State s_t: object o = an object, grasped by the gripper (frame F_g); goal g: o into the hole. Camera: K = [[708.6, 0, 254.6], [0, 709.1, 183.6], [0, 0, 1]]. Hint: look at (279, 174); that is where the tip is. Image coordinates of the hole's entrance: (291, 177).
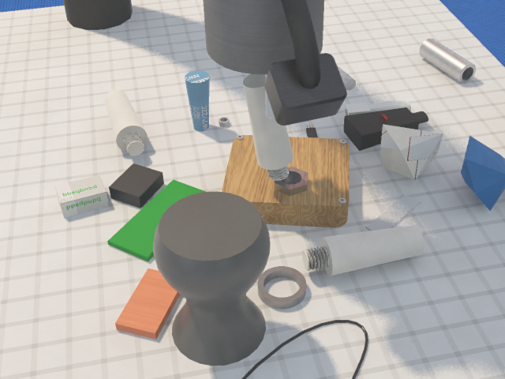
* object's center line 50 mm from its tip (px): (267, 122)
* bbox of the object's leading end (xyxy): [269, 169, 288, 180]
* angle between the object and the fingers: 9.8°
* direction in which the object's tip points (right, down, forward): [0.19, 0.77, 0.61]
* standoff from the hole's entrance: 0.51 cm
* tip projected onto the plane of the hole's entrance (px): (279, 179)
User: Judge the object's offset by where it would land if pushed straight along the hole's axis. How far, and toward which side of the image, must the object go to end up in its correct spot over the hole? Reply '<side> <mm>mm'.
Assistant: right 9.4mm
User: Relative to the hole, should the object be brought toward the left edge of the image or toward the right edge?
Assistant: It should be brought toward the right edge.
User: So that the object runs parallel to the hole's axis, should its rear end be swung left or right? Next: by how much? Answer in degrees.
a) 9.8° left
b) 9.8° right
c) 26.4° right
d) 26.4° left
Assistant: b
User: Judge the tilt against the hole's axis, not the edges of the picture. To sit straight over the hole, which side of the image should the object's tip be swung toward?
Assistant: Left
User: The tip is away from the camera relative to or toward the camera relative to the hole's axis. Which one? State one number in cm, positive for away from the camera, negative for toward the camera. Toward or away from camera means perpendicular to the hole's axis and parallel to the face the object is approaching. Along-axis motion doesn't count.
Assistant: -0.29
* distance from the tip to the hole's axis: 0.99 cm
